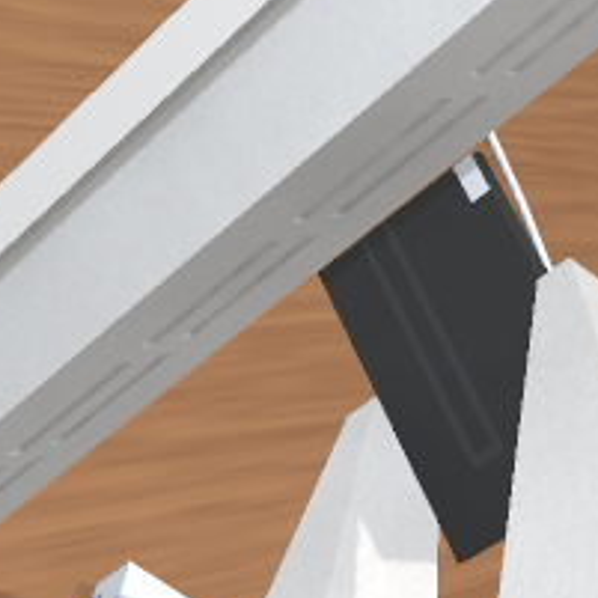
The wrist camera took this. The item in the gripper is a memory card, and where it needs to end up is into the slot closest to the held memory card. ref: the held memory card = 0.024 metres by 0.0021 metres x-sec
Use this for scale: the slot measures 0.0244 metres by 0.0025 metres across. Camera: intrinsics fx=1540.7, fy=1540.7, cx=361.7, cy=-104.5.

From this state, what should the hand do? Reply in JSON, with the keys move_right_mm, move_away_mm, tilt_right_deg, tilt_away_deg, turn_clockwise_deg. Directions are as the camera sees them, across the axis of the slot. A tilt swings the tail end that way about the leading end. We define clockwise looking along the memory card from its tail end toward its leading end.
{"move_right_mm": 0.1, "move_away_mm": 0.1, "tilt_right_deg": 0, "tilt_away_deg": 0, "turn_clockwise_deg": 0}
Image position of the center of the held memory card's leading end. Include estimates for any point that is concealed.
(396, 213)
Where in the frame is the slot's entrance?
(371, 161)
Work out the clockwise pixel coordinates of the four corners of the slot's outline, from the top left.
(291, 222), (441, 98), (455, 97), (306, 220)
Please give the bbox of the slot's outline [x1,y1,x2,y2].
[291, 97, 455, 222]
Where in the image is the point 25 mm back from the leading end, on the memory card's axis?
(514, 440)
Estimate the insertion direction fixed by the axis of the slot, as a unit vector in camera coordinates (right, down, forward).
[-0.44, -0.79, 0.43]
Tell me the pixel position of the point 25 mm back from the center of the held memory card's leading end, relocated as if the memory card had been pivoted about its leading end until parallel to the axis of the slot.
(514, 440)
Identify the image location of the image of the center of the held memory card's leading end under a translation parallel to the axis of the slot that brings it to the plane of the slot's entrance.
(370, 161)
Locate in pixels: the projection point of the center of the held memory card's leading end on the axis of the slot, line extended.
(397, 213)
